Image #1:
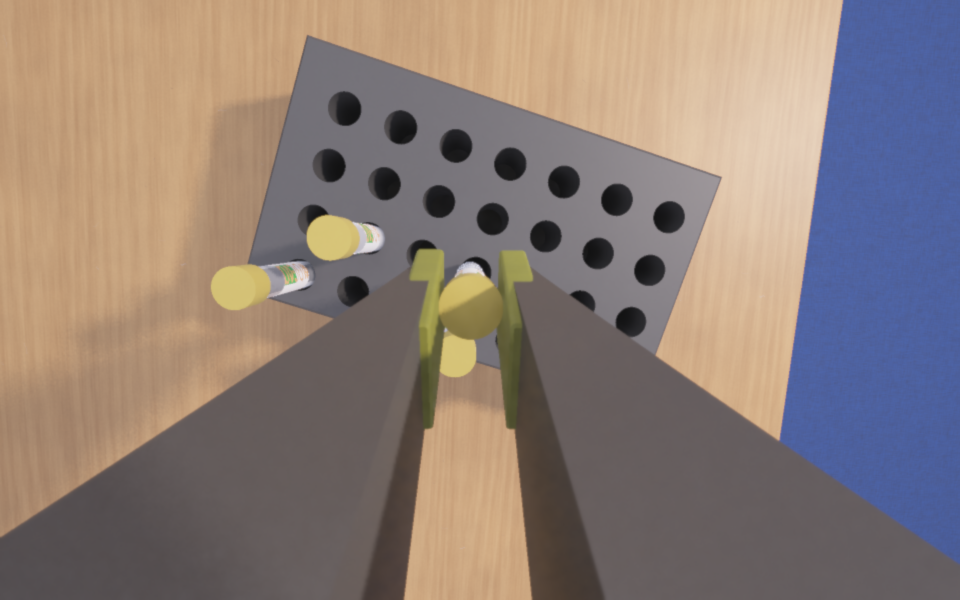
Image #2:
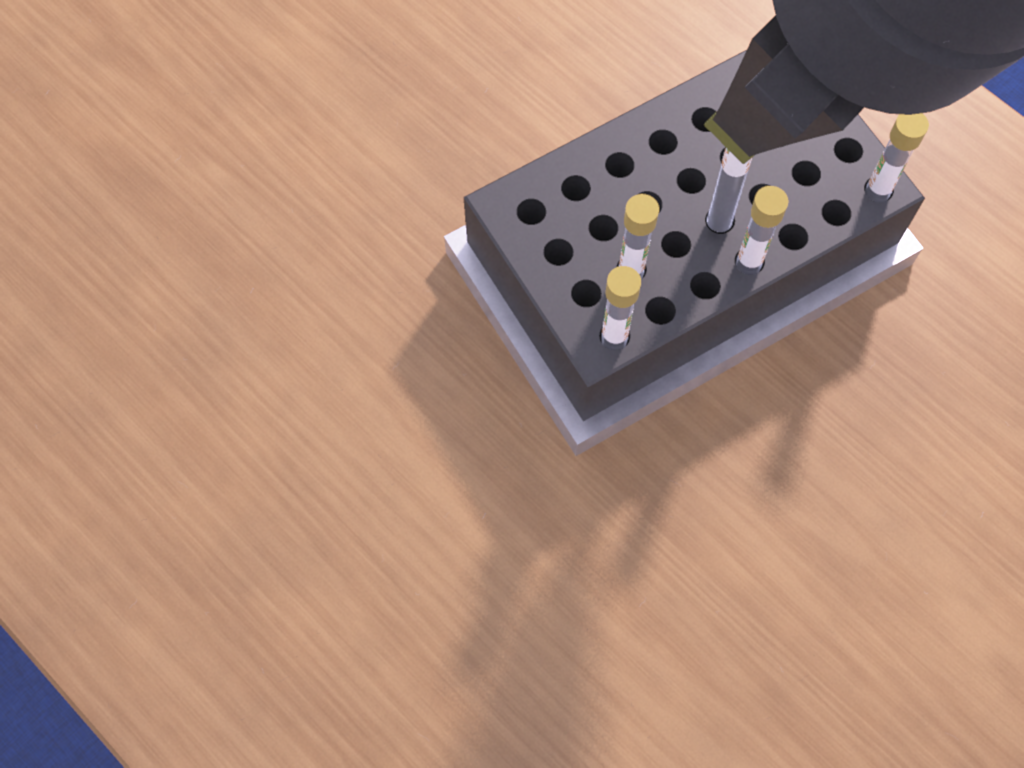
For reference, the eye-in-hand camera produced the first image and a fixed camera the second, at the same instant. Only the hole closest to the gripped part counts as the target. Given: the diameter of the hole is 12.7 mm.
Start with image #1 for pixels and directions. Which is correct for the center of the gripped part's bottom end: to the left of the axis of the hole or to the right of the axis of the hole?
Left
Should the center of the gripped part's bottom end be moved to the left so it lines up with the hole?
No
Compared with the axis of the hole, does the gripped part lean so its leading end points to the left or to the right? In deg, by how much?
0°
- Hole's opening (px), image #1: (475, 272)
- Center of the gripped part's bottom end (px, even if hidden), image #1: (469, 275)
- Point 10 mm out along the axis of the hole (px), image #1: (475, 274)
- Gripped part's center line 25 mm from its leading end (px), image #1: (469, 280)
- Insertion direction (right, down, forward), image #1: [-0.02, -0.13, 0.99]
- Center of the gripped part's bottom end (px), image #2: (719, 222)
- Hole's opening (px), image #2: (720, 220)
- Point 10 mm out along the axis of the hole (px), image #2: (723, 209)
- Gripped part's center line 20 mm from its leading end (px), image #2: (726, 198)
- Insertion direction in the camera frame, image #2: [0.00, 0.36, 0.93]
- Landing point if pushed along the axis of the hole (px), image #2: (718, 225)
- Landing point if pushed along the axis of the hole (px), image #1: (469, 274)
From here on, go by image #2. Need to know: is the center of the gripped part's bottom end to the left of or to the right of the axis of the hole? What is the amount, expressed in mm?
0.1 mm left
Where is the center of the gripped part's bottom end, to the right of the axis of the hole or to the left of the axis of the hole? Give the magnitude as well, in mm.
0.1 mm left
